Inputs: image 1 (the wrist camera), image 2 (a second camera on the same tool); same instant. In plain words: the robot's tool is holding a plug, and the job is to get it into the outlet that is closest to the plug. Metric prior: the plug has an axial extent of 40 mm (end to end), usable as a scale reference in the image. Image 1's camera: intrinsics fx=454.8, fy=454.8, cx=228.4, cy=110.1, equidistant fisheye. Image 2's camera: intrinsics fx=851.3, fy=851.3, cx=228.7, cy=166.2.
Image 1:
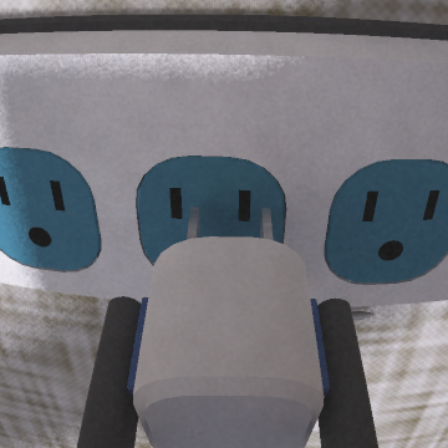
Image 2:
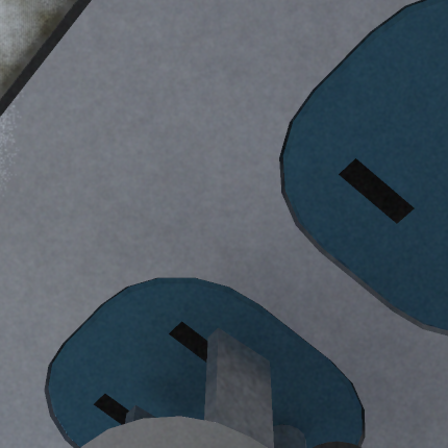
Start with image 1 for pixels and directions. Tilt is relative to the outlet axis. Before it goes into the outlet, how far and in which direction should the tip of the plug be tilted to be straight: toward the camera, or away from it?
7° away from the camera
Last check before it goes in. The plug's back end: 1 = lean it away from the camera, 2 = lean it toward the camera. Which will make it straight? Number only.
2
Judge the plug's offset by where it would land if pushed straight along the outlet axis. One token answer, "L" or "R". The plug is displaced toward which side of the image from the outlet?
R
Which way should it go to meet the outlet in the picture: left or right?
Left
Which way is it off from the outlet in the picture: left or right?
Right
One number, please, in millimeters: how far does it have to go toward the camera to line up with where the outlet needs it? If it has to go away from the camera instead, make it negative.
+1.4 mm
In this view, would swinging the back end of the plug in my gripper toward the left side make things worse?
No
